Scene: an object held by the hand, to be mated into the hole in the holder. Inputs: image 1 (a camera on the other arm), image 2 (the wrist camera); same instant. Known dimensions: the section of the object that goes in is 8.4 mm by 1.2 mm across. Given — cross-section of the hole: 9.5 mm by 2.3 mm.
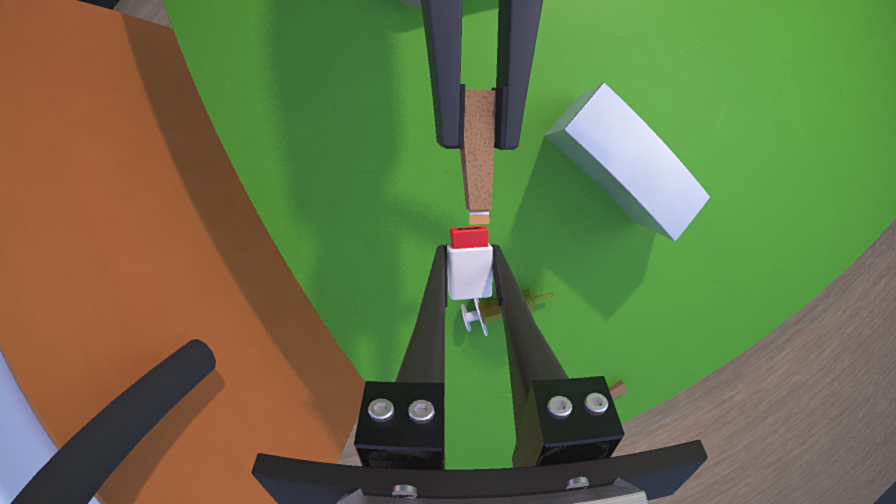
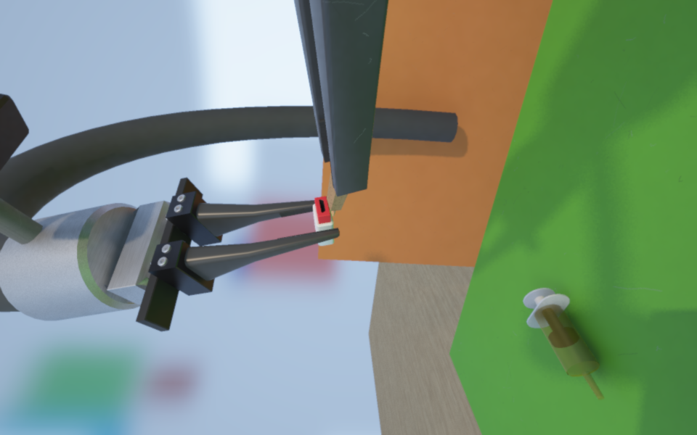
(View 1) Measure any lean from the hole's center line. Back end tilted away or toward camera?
away
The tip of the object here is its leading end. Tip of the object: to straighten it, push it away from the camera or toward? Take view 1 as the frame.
Away
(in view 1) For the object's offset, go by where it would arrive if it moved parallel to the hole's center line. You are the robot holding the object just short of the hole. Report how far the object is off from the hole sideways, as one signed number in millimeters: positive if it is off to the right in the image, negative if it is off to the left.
+4.0 mm
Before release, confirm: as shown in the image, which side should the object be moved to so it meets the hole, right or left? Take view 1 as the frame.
Left
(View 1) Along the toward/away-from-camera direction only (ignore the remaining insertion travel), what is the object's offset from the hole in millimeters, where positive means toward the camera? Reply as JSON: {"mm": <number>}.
{"mm": -5.4}
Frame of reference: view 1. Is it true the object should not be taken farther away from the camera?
Yes
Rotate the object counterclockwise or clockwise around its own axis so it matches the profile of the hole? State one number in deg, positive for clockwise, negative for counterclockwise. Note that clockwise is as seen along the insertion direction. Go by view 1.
+5
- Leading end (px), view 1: (479, 224)
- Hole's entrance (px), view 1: (469, 228)
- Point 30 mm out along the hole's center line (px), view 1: (467, 151)
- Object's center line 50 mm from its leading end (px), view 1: (475, 102)
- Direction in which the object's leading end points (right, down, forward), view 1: [0.03, 0.99, 0.12]
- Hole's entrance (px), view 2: (322, 205)
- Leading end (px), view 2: (331, 211)
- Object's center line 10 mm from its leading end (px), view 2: (335, 199)
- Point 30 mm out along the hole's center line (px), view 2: (319, 166)
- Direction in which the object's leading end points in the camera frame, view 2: [-0.22, 0.60, 0.77]
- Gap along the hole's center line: 0.4 mm
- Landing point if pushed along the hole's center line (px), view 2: (331, 211)
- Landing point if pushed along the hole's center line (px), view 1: (479, 224)
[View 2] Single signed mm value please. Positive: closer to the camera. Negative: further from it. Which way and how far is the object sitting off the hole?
4.4
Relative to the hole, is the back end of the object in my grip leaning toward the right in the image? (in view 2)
Yes
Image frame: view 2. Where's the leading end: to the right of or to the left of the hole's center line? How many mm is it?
Right, 5.0 mm
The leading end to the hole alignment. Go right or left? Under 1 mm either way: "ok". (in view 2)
Left
